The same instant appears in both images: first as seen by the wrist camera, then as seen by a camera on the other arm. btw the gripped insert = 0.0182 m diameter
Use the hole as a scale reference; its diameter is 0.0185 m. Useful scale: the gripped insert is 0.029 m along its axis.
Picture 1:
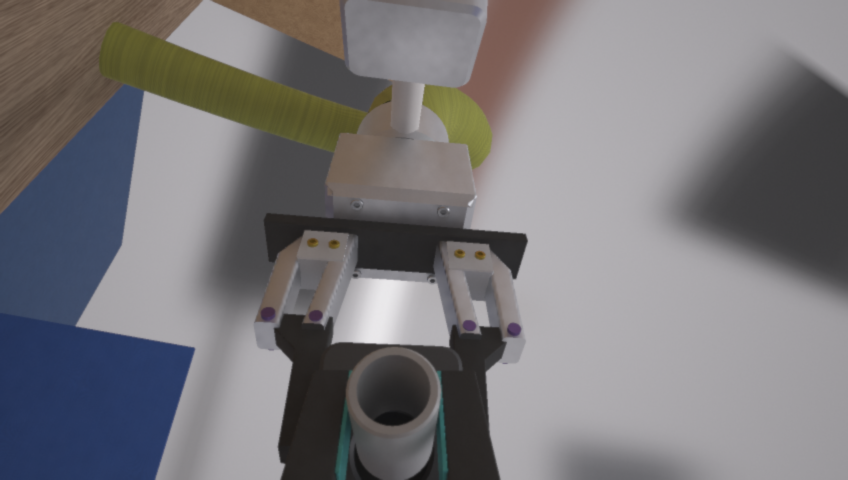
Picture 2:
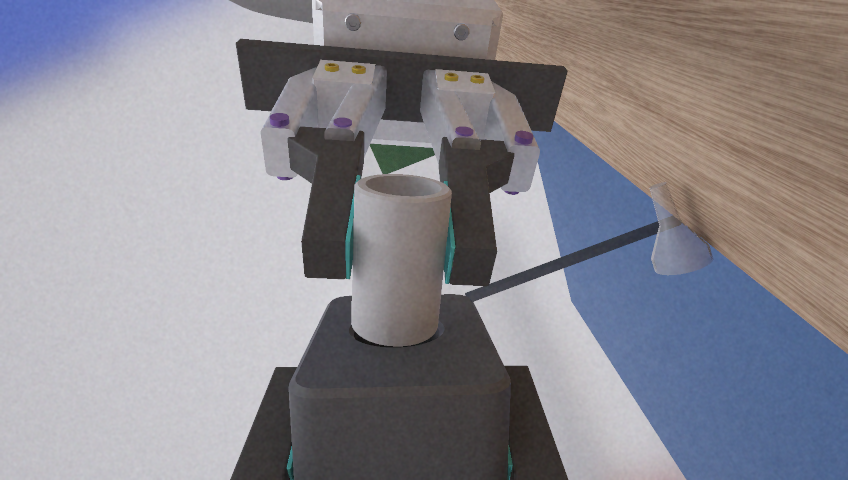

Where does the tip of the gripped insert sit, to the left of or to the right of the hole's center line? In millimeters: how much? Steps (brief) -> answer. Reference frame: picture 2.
Leading end at (394, 321), hole at (396, 327)
Gap along the axis ≈ 2.4 mm
Pushed straight in, it lands at (395, 332)
Its miss has a component of 1.9 px to the left
Scale that way ≈ 4.7 px/mm
Offset = 1.9 / 4.7 = 0.4 mm
=> Left, 0.4 mm
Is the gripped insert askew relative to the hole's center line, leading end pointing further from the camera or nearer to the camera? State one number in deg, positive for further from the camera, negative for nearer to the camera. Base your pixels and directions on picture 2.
11
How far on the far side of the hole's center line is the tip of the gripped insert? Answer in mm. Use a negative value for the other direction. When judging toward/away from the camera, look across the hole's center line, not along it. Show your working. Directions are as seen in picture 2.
Leading end at (394, 321), hole at (396, 327)
Gap along the axis ≈ 2.4 mm
Pushed straight in, it lands at (395, 332)
Its miss has a component of 4.1 px nearer to the camera
Scale that way ≈ 1.76 px/mm
Offset = 4.1 / 1.76 = 2.3 mm
=> -2.3
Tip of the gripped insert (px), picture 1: (394, 439)
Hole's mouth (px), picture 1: (392, 451)
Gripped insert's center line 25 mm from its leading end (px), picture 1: (393, 397)
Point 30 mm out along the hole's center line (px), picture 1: (400, 434)
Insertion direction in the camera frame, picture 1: [-0.11, 0.49, 0.86]
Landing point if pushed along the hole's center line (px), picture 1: (394, 440)
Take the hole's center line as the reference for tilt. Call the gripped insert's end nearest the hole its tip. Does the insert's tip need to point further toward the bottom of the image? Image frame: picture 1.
No
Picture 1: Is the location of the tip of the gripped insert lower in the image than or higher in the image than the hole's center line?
Higher
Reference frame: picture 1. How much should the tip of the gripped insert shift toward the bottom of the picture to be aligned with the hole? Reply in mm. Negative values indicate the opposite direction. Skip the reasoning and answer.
2.3
